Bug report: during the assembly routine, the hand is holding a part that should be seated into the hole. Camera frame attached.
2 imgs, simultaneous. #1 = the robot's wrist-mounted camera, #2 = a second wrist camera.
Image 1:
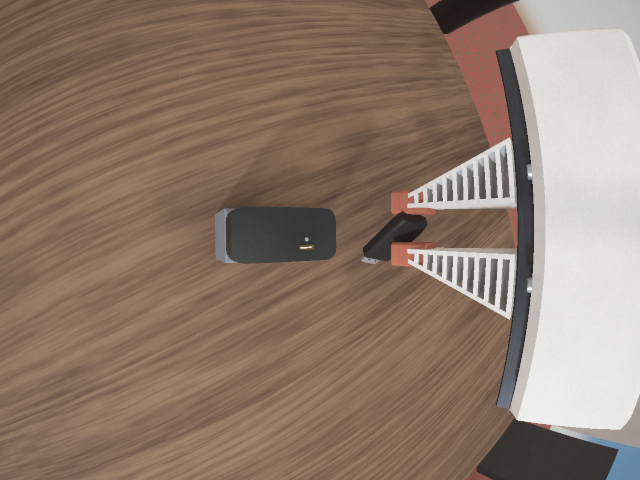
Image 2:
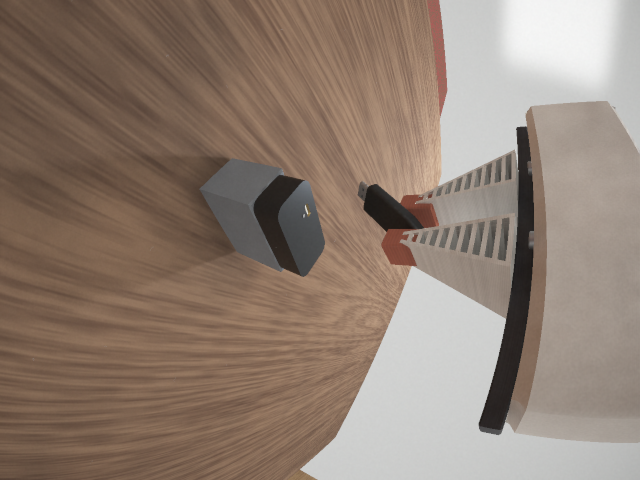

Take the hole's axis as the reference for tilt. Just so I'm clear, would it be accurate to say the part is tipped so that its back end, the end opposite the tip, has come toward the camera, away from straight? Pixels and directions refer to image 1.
Yes

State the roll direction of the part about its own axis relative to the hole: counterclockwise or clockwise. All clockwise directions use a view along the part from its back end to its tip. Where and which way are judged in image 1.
Clockwise

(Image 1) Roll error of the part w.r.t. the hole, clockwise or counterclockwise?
Clockwise

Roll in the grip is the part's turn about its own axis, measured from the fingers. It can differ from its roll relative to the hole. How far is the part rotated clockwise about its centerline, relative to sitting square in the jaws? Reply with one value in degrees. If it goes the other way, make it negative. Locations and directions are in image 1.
13

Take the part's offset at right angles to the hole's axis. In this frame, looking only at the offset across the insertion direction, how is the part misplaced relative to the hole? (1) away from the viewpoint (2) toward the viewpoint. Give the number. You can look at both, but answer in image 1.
1

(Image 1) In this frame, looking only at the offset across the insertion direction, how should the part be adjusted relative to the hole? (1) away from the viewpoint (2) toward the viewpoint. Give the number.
2

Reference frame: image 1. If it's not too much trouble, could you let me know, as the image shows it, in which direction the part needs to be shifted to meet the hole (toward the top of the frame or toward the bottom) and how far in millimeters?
Toward the top of the frame, 4.5 mm

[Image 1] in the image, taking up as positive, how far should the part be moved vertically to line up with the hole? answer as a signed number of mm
+4.5 mm
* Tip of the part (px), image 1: [368, 260]
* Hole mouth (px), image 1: [306, 247]
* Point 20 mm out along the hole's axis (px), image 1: [324, 248]
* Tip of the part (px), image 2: [360, 188]
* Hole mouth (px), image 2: [307, 210]
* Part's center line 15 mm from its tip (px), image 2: [381, 207]
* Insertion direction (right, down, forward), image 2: [-0.85, -0.28, 0.45]
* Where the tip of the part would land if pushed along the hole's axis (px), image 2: [306, 175]
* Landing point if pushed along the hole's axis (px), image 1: [336, 258]

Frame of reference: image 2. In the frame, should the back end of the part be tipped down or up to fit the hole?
up

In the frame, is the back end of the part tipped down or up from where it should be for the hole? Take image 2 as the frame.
down
